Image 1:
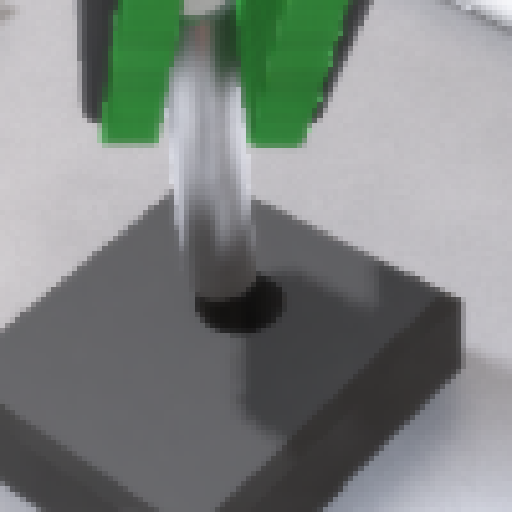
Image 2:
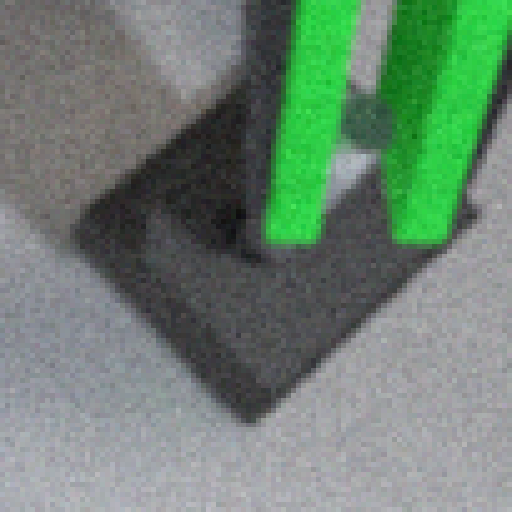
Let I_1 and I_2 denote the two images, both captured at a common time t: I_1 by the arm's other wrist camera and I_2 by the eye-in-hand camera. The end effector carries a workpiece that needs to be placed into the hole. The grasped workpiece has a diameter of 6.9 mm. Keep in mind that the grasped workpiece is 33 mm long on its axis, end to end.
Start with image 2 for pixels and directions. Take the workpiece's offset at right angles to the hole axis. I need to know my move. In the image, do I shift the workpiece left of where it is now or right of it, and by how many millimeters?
Left of it, 2 mm
